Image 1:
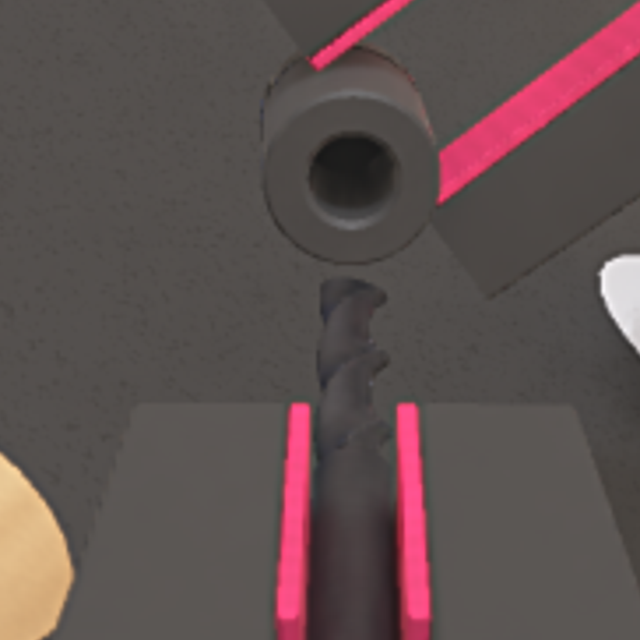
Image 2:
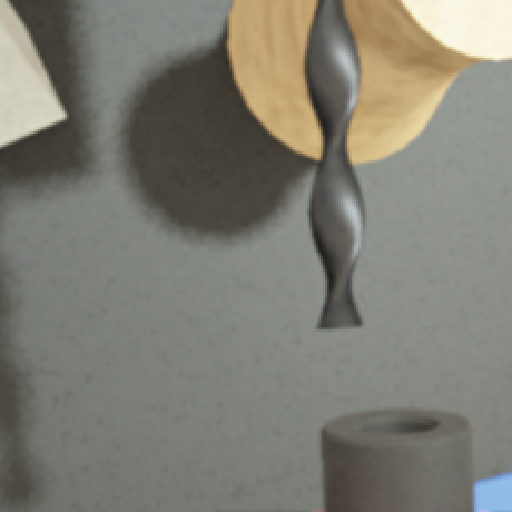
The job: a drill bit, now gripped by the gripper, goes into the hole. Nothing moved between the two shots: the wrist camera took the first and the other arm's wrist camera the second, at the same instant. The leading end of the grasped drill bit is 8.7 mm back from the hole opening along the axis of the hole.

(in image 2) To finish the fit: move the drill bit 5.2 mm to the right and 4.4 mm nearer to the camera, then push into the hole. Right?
No. Tilt the drill bit's rear end 3° nearer to the camera, pivoting on its leading end. Then make that move, and push it straight in.
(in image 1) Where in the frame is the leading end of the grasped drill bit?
[353, 293]
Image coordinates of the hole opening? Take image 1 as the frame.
[352, 180]
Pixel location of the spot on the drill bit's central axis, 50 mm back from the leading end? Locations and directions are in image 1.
[353, 584]
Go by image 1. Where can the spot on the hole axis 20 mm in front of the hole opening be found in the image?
[364, 250]
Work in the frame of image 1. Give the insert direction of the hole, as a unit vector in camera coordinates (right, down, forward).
[-0.02, -0.27, 0.96]
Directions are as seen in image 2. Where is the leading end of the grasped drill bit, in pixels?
[340, 327]
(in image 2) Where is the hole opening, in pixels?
[397, 424]
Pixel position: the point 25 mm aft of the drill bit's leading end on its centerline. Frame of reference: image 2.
[332, 58]
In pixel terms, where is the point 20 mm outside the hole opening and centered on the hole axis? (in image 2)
[392, 211]
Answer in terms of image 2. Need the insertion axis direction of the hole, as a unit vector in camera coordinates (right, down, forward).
[0.02, 0.97, 0.24]
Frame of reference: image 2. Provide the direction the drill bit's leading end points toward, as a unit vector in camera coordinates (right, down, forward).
[0.02, 0.98, 0.19]
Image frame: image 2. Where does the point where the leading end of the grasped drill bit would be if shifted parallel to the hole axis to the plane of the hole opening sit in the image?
[343, 415]
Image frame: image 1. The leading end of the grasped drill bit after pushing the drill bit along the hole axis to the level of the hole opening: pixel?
[348, 260]
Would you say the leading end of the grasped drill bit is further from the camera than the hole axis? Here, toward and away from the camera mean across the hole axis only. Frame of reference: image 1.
Yes
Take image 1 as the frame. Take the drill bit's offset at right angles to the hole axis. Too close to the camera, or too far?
Too far.
